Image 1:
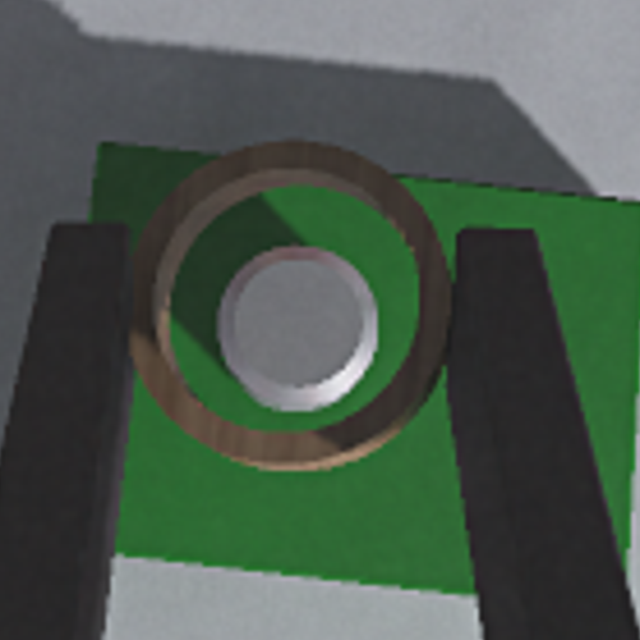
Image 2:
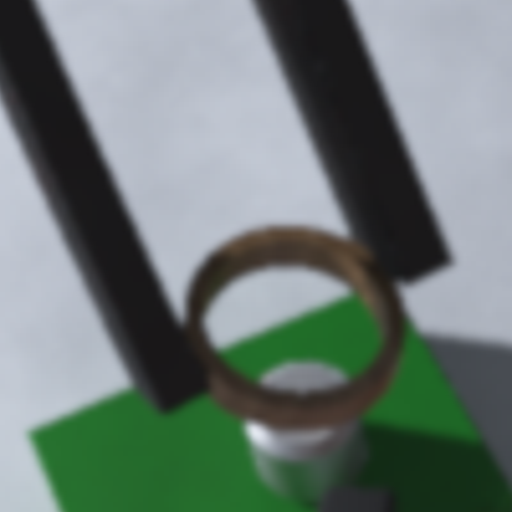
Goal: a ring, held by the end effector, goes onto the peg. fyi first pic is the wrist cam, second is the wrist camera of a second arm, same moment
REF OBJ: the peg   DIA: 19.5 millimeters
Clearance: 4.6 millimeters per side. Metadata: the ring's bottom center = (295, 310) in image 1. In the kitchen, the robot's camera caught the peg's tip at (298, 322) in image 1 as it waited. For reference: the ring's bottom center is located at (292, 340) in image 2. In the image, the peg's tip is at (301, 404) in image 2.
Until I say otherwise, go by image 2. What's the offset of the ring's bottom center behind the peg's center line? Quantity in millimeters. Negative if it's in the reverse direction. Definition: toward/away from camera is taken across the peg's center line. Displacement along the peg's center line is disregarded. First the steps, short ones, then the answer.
Bottom at (292, 340), peg at (301, 404)
Gap along the axis ≈ 18.1 mm
Pushed straight on, it lands at (303, 399)
Its miss has a component of 3.9 px away from the viewer
Scale that way ≈ 5.03 px/mm
Offset = 3.9 / 5.03 = 0.8 mm
So: +0.8

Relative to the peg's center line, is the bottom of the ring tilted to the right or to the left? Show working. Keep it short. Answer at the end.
Bottom at (292, 340)
10 mm back along its center line: (297, 303)
If it were straight, that would be at (285, 304)
The difference has a component of 12.4 px to the right
At about 6.46 px/mm, that's 12.4 / 6.46 = 1.9 mm
Its top leans asin(1.9 / 10) = 11° that way, so its bottom points to the left
So: Left
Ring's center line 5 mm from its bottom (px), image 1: (288, 301)
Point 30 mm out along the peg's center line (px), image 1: (305, 293)
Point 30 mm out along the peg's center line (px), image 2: (281, 301)
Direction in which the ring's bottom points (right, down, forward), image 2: [-0.21, 0.56, 0.80]
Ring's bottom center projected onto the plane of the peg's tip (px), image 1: (292, 327)

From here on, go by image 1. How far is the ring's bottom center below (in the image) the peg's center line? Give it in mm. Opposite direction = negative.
+0.5
